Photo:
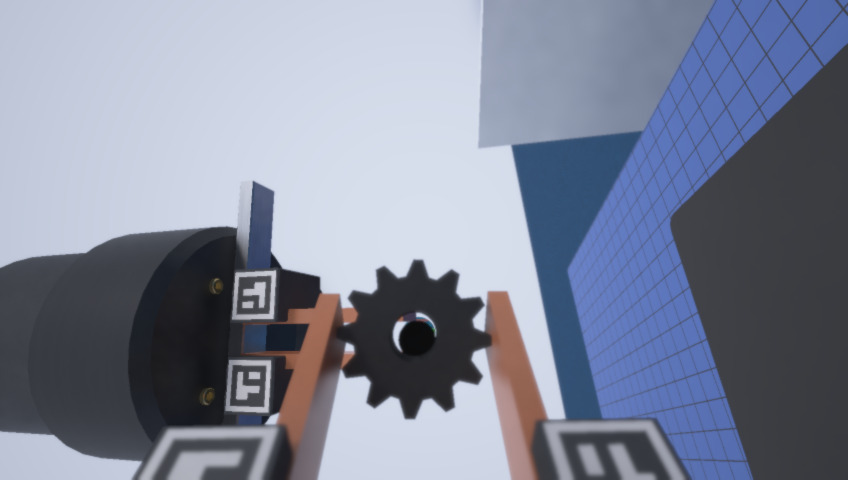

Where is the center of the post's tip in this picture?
x=417, y=339
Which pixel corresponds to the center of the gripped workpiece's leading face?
x=414, y=334
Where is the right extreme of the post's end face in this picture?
x=435, y=339
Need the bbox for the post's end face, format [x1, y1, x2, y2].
[398, 320, 435, 358]
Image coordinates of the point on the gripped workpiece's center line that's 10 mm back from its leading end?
x=414, y=335
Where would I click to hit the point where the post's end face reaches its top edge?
x=417, y=320
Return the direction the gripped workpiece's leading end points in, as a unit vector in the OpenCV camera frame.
[-0.02, 0.19, 0.98]
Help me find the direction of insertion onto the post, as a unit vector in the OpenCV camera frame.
[-0.01, 0.20, 0.98]
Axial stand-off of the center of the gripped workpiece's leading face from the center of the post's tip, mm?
Unclear from nearly end-on: about 0 to 4 mm. A look from the side would settle it.
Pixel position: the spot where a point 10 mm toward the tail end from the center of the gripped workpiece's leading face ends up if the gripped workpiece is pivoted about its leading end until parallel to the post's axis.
x=414, y=335
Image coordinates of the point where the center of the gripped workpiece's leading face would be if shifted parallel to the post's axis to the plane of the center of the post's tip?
x=414, y=334
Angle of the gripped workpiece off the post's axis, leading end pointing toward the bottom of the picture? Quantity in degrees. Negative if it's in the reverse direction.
0
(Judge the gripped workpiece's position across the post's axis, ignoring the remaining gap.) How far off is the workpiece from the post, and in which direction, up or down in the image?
1.4 mm up
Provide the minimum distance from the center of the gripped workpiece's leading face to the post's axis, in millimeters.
1.5
